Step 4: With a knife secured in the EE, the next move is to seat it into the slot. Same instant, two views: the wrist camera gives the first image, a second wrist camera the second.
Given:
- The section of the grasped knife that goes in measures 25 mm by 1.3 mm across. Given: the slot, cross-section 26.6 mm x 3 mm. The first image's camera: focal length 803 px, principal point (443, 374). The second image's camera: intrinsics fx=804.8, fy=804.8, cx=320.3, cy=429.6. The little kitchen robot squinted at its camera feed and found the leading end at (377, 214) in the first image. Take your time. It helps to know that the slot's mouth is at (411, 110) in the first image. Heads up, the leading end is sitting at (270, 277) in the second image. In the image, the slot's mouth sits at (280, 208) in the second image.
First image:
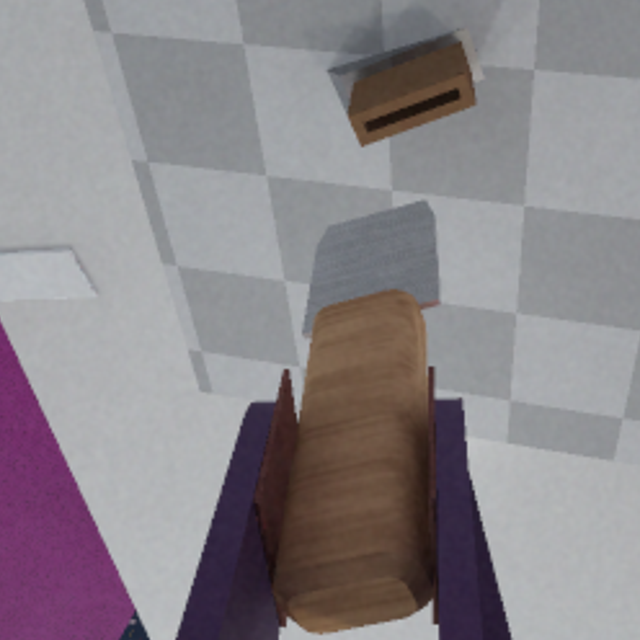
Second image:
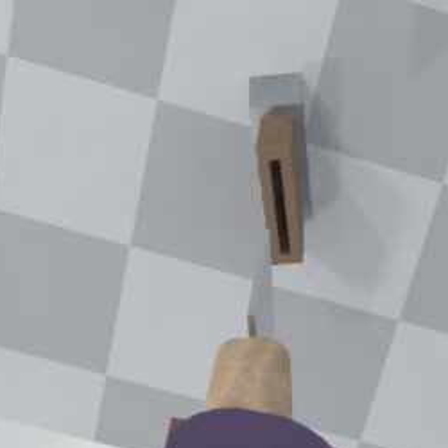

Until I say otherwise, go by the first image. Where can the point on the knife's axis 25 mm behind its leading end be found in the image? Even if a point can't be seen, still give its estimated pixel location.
(373, 279)
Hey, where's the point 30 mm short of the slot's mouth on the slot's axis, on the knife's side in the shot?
(410, 156)
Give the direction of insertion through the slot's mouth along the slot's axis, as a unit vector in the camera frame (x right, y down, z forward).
[-0.02, -0.61, 0.79]
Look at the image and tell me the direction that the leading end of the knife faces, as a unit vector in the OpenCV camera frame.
[-0.03, -0.63, 0.77]
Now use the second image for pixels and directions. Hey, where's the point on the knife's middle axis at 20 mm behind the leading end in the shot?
(263, 325)
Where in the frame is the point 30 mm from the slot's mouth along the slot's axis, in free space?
(276, 257)
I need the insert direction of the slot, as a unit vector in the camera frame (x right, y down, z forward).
[-0.01, -0.61, 0.79]
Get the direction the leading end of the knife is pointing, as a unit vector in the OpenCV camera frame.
[0.02, -0.61, 0.79]
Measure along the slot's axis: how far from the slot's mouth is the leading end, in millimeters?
55 mm
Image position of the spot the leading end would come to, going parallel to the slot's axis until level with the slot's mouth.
(278, 182)
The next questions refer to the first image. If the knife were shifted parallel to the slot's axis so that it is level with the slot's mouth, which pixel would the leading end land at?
(385, 119)
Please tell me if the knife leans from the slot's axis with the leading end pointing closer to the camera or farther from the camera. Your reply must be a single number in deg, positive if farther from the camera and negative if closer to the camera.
-2
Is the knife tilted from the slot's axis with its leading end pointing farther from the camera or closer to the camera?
Closer
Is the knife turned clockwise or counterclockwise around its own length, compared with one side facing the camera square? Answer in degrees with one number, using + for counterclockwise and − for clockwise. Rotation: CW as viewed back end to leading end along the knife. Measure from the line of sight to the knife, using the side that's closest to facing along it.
+22
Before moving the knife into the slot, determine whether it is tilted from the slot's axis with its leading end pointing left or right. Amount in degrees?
1° left
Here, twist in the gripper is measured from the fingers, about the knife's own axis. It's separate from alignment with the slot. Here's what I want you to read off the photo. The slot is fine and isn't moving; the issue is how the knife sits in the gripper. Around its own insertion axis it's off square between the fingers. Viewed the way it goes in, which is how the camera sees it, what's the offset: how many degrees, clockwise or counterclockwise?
16 degrees counterclockwise
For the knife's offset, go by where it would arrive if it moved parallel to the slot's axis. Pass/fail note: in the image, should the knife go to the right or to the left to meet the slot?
To the right
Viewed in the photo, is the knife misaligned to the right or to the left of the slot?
Left
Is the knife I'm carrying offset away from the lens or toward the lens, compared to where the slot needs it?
It's offset away from the lens.
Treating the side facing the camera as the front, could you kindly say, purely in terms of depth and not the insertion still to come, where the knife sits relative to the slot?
Behind it
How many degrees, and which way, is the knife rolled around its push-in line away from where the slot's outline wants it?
4° clockwise.
